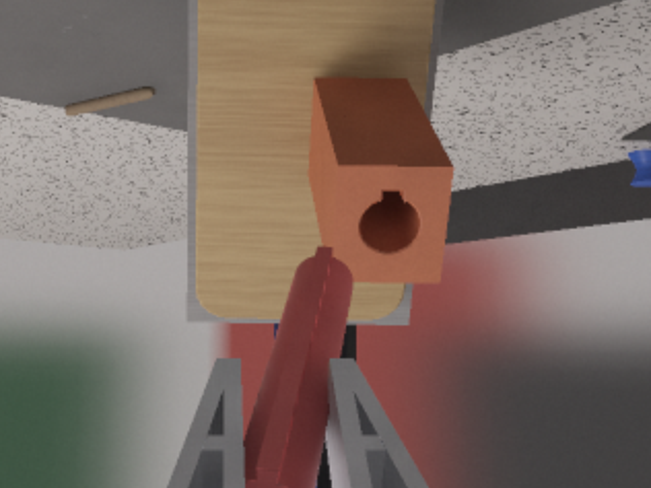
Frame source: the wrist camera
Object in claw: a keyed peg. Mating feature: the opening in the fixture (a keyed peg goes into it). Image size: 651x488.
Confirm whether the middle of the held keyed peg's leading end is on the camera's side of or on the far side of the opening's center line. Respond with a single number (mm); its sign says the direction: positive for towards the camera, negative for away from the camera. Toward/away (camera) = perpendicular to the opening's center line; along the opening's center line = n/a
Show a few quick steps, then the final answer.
Tip at x=323, y=281, opening at x=390, y=226
Gap along the axis ≈ 26.1 mm
Pushed straight in, it lands at x=312, y=220
Its miss has a component of 25.4 px towards the camera
Scale that way ≈ 4.17 px/mm
Offset = 25.4 / 4.17 = 6.1 mm
Answer: 6.1
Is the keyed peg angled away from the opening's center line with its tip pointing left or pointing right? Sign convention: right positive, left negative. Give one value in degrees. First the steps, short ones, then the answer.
Tip at x=323, y=281
50 mm back along its center line: x=283, y=444
If it were straight, that would be at x=356, y=453
The difference has a component of 68.1 px left
At about 6.86 px/mm, that's 68.1 / 6.86 = 9.9 mm
Its rear end leans asin(9.9 / 50) = 11° that way, so its tip points right
Answer: 11
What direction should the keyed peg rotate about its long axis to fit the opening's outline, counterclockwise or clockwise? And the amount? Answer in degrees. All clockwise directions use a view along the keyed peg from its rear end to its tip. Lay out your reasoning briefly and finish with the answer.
Across its tip, its midline runs from x=294, y=278 to x=353, y=284
Matched to the opening, that would run from x=294, y=277 to x=353, y=284
So it's rolled about 1° counterclockwise
Answer: clockwise, 1 degree
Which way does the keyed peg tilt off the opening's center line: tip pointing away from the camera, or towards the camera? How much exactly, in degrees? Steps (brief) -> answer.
Tip at x=323, y=281
50 mm back along its center line: x=283, y=444
If it were straight, that would be at x=356, y=453
The difference has a component of 20.4 px towards the camera
At about 5.57 px/mm, that's 20.4 / 5.57 = 3.7 mm
Its rear end leans asin(3.7 / 50) = 4° that way, so its tip points away from the camera
Answer: away, 4 degrees
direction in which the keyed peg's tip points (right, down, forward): [0.21, -0.39, 0.90]
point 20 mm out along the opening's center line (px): x=406, y=272
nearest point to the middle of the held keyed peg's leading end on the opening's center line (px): x=411, y=287
